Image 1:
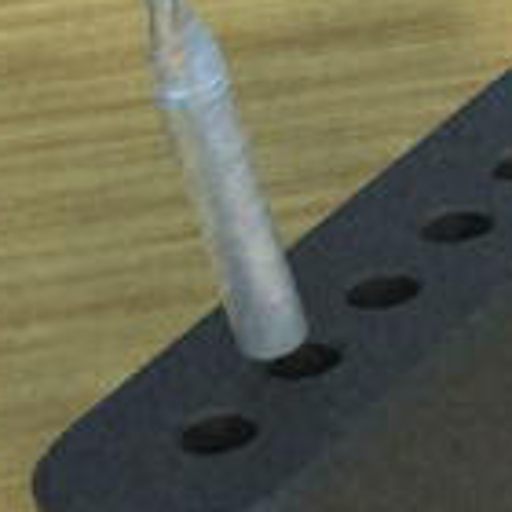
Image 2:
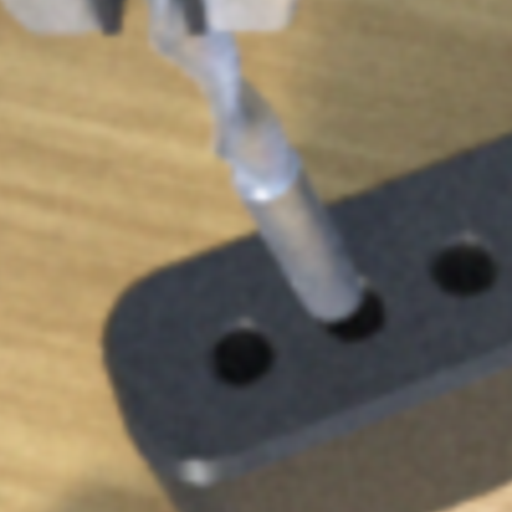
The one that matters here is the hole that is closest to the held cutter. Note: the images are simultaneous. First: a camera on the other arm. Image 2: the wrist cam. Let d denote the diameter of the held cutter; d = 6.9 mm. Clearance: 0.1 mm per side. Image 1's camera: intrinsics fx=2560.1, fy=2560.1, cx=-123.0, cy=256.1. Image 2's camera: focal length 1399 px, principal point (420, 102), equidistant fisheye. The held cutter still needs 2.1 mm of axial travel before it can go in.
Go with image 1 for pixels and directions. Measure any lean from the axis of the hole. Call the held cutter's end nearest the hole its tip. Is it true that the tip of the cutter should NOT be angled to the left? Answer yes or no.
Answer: no
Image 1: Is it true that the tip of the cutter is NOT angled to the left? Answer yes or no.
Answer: yes
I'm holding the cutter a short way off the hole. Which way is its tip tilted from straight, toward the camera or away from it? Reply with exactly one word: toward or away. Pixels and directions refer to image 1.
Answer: away
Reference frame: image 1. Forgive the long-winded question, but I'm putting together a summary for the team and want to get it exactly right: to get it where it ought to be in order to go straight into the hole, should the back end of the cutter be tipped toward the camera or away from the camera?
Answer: Away
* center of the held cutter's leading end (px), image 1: (274, 342)
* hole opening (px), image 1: (301, 356)
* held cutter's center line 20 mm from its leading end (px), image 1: (218, 170)
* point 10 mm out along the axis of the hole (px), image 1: (284, 265)
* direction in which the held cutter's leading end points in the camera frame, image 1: [0.33, 0.81, 0.49]
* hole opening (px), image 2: (353, 309)
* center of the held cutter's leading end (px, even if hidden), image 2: (334, 294)
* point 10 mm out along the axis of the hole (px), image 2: (344, 269)
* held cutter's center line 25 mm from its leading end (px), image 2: (275, 188)
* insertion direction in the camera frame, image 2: [0.06, 0.57, 0.82]
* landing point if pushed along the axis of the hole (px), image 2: (336, 302)
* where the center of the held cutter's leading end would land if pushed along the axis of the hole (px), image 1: (278, 360)
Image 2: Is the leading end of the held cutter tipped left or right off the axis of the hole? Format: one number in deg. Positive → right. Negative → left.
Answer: 7
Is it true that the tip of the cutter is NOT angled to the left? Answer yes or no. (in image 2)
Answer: yes
